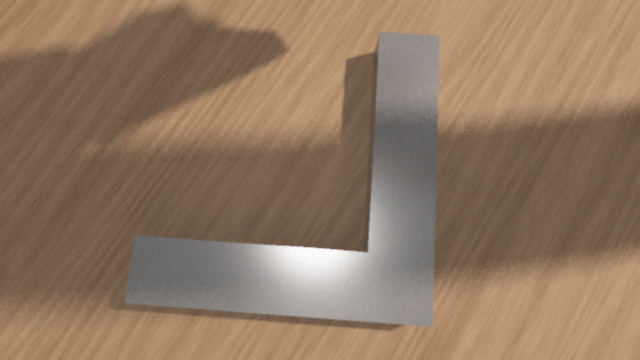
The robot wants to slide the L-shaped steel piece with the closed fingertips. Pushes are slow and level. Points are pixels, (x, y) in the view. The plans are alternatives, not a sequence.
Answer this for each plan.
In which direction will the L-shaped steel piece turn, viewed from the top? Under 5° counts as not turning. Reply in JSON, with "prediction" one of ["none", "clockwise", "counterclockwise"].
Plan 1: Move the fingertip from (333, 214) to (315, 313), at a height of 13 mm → {"prediction": "none"}
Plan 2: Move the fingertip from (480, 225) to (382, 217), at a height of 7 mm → {"prediction": "none"}
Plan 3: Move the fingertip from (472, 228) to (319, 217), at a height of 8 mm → {"prediction": "none"}
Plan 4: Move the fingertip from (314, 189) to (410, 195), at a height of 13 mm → {"prediction": "clockwise"}
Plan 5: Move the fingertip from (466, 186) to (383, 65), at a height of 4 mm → {"prediction": "counterclockwise"}
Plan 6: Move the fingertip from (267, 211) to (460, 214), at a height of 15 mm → {"prediction": "none"}
